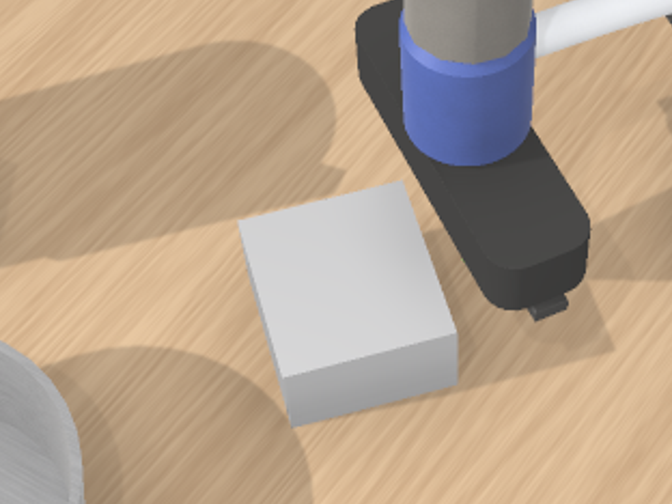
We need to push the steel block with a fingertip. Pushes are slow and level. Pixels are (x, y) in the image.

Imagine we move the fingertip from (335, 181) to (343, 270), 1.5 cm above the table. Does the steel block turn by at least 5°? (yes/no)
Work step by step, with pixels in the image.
In the image, it goes mostly down.
The center of mass is at (347, 302). Projected to the push's height, it's at (348, 308).
The push's line passes through the center of mass.
Pushing down, through the center of mass, slides it with almost no turn.
Answer: no
